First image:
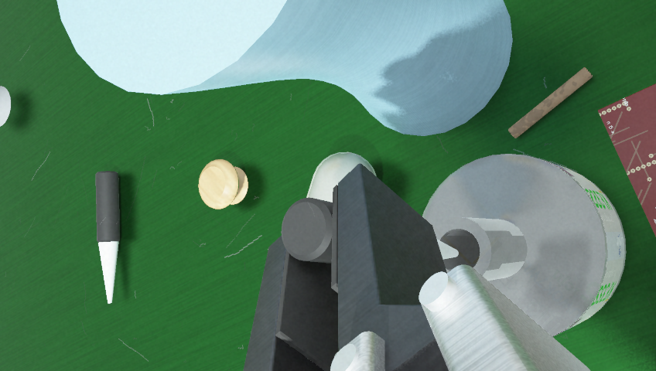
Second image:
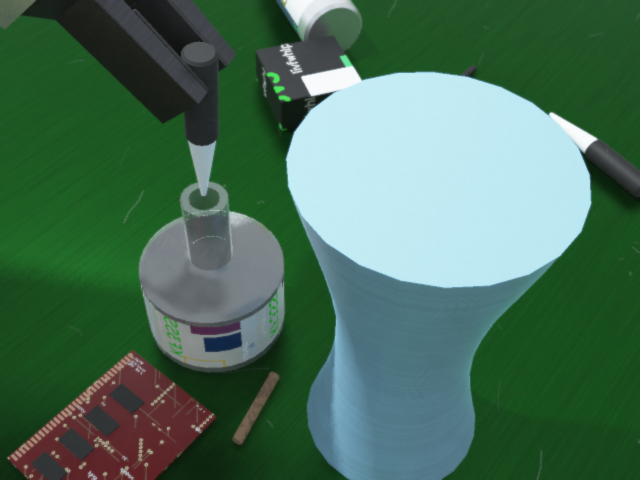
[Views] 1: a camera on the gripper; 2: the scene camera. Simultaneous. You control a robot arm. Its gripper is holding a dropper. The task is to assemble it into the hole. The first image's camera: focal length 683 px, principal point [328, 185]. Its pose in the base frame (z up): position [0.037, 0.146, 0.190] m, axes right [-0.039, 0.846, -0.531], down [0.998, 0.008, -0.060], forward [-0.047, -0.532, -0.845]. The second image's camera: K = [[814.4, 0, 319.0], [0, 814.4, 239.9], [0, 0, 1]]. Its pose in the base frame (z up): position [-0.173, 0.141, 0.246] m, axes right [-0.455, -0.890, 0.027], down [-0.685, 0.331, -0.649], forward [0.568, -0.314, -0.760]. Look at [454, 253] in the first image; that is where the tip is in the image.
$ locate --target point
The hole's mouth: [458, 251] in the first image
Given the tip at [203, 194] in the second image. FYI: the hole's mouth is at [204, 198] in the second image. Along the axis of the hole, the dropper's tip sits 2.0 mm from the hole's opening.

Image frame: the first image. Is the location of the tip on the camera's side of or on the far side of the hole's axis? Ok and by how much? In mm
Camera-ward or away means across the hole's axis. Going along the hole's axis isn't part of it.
Far side, 0.3 mm
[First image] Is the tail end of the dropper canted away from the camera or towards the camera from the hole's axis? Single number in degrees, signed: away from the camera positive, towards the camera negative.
1
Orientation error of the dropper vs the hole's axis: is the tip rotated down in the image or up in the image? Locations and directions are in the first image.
Down
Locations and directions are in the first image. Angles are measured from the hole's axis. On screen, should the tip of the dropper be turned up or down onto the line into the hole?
up
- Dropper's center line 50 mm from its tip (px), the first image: [363, 238]
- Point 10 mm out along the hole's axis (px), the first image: [444, 251]
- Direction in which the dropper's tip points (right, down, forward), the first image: [0.55, 0.15, 0.82]
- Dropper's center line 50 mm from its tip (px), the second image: [201, 102]
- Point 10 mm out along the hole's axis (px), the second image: [202, 180]
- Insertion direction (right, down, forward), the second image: [-0.03, 0.65, 0.76]
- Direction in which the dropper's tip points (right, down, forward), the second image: [-0.09, 0.60, 0.80]
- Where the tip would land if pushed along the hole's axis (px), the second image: [204, 197]
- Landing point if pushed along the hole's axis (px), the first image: [457, 253]
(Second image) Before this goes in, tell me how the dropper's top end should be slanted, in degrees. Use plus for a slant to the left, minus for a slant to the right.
+3°
